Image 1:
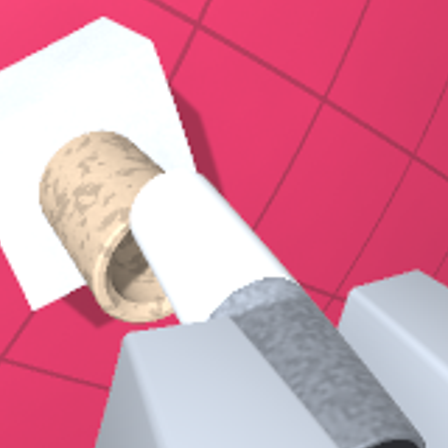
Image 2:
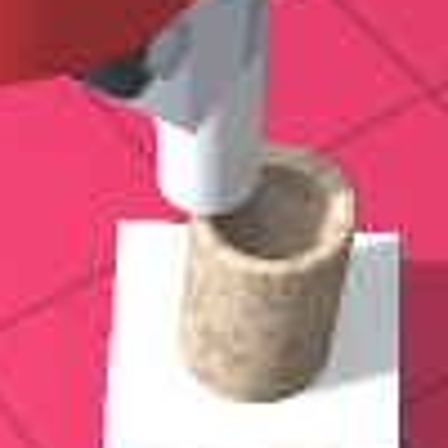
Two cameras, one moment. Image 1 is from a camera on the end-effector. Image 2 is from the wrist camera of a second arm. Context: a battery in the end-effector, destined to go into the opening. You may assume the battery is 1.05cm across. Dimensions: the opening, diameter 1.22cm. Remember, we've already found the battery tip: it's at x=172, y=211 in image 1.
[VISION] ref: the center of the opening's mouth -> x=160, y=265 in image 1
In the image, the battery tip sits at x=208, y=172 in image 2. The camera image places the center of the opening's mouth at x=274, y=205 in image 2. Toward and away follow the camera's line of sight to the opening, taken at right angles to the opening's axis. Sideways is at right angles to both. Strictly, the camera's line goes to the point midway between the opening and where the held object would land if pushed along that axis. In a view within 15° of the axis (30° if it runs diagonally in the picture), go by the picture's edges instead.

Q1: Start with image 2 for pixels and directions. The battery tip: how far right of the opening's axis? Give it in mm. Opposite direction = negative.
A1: -7.1

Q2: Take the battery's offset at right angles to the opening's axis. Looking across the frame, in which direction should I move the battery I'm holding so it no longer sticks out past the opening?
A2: To the right.

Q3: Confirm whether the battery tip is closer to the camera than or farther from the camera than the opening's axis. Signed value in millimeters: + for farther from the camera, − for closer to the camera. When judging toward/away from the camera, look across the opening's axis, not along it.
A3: 2.7

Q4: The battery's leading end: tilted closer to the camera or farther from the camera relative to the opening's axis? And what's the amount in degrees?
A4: 7° farther

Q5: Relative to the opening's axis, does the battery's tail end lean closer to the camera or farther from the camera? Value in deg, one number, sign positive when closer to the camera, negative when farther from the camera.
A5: 7
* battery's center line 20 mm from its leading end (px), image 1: x=238, y=305
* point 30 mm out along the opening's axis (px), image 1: x=292, y=428
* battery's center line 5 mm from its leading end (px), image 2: x=208, y=145
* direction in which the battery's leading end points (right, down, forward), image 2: [0.13, 0.38, 0.92]
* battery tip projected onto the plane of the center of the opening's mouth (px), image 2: x=208, y=177
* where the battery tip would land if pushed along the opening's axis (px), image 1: x=169, y=208

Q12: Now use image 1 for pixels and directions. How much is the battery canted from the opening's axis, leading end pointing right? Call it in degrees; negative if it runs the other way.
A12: 5

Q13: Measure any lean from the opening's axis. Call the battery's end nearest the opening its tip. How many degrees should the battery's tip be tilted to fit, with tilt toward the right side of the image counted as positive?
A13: -5°
